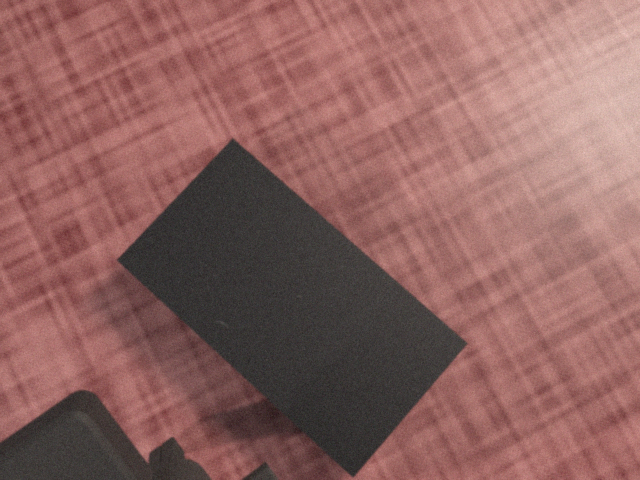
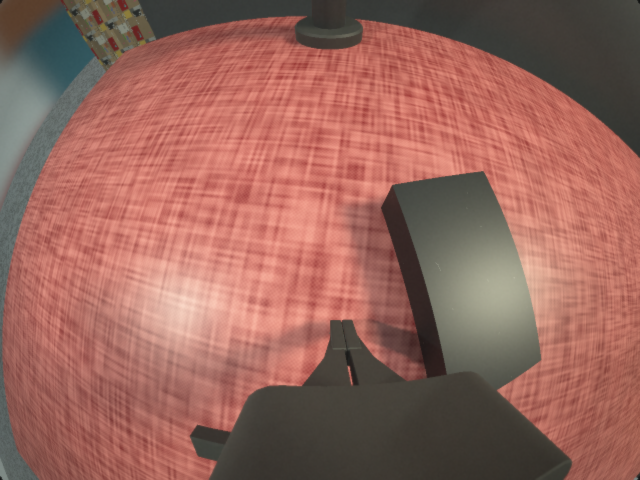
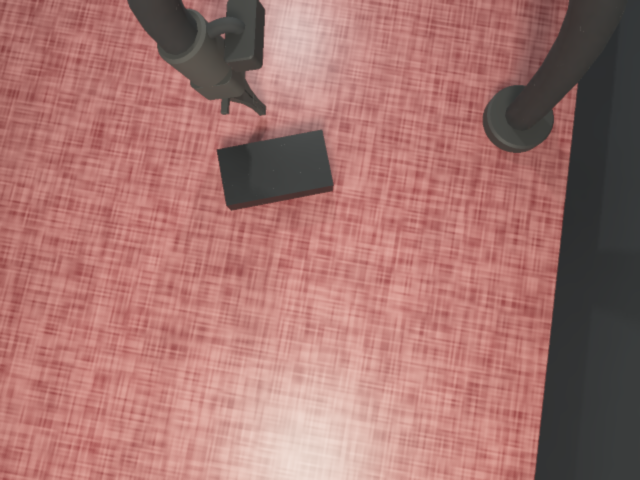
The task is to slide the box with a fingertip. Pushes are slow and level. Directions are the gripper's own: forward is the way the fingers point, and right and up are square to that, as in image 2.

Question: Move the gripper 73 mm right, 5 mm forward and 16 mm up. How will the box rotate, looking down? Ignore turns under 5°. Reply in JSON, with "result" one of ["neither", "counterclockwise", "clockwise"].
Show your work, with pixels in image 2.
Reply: The push goes from (341, 327) to (452, 293).
In image 2, it goes mostly right.
The center of mass is at (468, 284).
The push's line passes through the center of mass.
Pushing right, through the center of mass, slides it with almost no turn.
Answer: {"result": "neither"}
